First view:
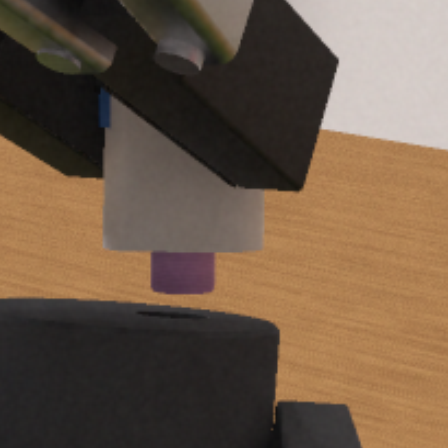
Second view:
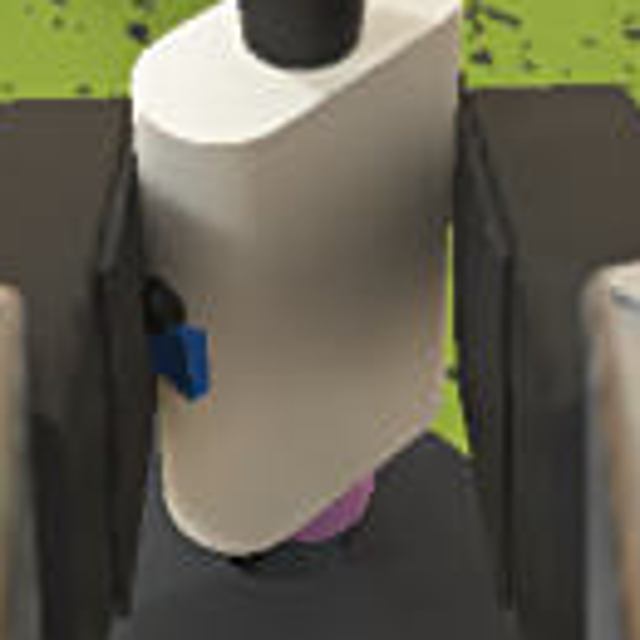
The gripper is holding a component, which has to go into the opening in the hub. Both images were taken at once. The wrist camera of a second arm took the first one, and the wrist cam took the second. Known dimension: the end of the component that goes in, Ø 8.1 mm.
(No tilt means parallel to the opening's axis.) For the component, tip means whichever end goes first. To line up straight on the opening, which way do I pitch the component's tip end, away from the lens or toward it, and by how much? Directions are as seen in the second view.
Toward the lens, 6°

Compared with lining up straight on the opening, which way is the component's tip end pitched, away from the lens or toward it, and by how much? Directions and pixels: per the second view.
Away from the lens, 6°

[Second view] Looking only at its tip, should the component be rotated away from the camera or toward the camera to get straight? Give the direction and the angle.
Toward the camera, 6°

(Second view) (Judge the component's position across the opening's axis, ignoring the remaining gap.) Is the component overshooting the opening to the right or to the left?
right

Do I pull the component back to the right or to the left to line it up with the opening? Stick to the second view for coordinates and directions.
left
